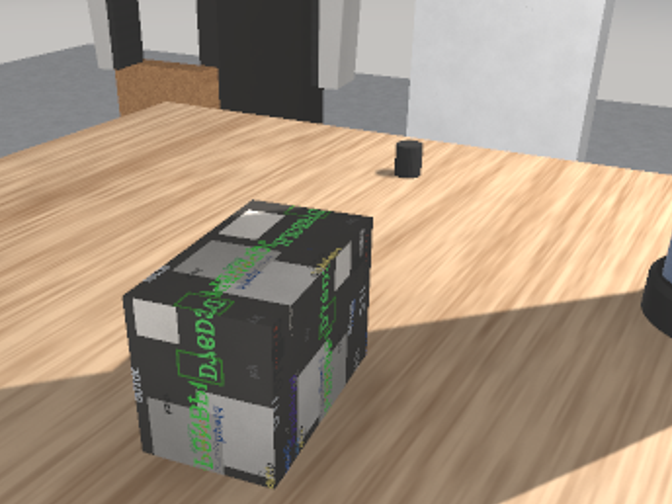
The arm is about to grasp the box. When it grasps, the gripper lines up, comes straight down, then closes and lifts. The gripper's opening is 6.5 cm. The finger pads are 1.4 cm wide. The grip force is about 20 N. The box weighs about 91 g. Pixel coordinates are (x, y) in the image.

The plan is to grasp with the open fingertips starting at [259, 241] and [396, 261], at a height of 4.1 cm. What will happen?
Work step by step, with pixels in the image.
Way in: clear.
Between the pads: nothing. They close 0.5 cm to the side of it.
Answer: The fingers miss it, and close on air.
